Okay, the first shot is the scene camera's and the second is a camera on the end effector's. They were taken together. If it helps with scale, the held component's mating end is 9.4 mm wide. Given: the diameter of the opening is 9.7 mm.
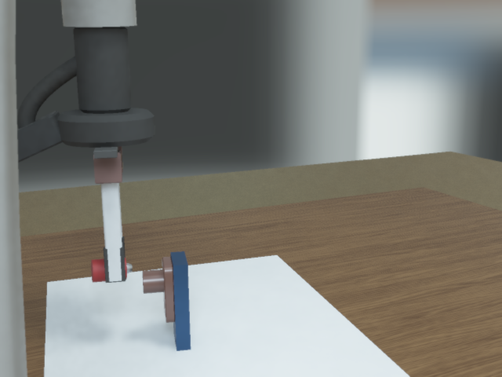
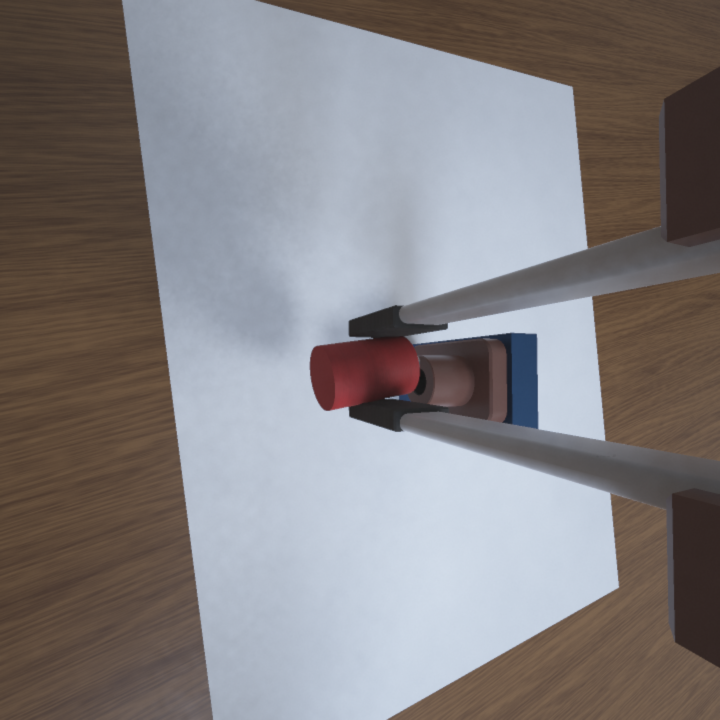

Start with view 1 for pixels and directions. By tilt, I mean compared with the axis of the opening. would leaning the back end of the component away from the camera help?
yes

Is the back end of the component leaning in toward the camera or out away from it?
toward

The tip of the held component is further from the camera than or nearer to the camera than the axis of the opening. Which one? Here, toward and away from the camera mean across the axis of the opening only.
further

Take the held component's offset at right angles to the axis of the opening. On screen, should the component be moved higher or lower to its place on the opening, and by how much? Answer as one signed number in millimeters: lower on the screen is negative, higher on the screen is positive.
-13.5 mm

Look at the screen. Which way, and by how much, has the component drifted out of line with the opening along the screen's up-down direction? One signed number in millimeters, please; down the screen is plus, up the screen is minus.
-13.5 mm

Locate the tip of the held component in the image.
(131, 267)

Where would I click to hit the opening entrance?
(142, 282)

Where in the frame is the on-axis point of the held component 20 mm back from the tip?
(109, 269)

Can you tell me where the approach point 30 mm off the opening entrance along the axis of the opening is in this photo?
(108, 285)

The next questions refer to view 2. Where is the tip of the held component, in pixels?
(414, 362)

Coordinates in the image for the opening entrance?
(418, 381)

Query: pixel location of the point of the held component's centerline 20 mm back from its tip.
(363, 371)

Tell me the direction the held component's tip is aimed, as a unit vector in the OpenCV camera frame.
[0.89, -0.14, 0.44]

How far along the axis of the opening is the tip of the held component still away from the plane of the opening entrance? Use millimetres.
9.0 mm

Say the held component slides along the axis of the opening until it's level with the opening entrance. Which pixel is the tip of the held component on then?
(436, 362)

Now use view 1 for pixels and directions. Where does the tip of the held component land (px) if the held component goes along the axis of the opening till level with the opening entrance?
(142, 267)
